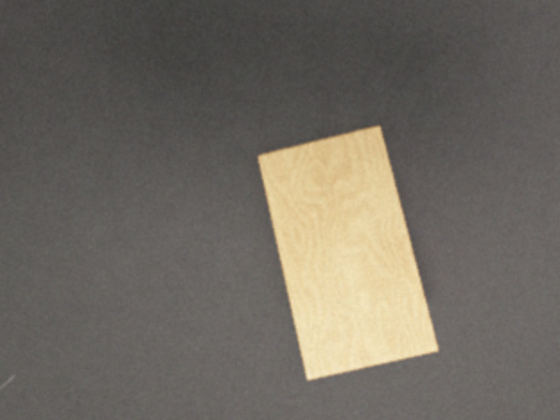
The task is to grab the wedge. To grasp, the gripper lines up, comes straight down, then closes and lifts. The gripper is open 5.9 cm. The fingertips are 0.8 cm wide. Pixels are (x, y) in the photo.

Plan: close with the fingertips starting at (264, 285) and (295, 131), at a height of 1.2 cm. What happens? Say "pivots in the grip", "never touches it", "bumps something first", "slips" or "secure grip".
slips
